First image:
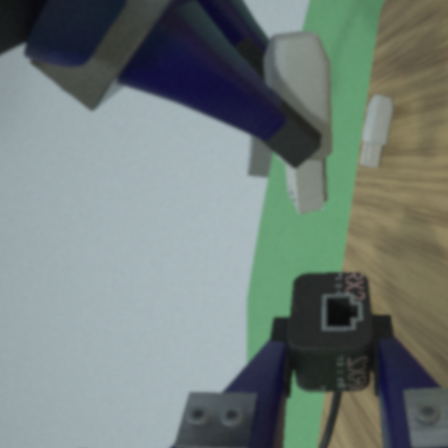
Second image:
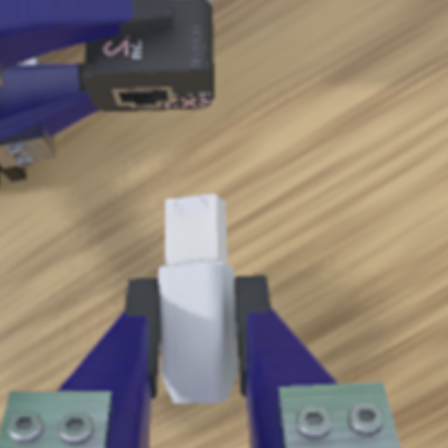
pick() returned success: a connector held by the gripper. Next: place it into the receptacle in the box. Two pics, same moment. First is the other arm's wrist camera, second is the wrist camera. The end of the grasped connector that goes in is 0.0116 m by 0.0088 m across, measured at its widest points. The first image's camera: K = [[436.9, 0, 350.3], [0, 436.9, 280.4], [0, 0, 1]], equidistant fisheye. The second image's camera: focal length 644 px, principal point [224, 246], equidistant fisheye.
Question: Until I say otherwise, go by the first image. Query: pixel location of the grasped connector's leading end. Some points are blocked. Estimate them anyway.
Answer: [305, 201]

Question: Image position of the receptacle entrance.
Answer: [338, 311]

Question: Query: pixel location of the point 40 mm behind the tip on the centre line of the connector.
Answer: [295, 51]

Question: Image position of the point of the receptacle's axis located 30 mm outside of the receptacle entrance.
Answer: [335, 224]

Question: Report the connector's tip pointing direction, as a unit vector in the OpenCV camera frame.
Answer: [0.01, 0.74, 0.67]

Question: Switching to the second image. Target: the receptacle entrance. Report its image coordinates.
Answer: [143, 96]

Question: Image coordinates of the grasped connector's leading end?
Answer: [195, 200]

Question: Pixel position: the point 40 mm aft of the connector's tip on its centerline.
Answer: [200, 383]

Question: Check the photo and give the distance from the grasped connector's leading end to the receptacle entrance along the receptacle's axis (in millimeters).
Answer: 29.2 mm

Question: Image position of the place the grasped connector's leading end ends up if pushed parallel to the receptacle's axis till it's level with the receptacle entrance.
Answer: [193, 80]

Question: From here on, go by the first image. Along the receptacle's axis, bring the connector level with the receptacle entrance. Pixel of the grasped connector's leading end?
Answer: [312, 282]

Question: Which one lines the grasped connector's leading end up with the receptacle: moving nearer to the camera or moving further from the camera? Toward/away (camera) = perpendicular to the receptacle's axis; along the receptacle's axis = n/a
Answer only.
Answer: Nearer

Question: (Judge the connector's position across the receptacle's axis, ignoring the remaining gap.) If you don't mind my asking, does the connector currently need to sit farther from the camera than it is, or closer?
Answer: closer

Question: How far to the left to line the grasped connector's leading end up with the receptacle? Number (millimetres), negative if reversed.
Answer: -7.2

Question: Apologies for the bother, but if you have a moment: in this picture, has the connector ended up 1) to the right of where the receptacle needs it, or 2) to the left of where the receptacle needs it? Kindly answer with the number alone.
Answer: 2

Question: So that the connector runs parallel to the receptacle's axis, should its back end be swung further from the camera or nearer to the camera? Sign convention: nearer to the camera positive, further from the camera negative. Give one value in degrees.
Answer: 0

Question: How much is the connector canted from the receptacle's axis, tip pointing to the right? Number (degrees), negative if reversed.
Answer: 0

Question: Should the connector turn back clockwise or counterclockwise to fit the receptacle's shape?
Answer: clockwise

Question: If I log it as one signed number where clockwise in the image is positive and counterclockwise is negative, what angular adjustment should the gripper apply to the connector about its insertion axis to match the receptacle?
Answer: 19°
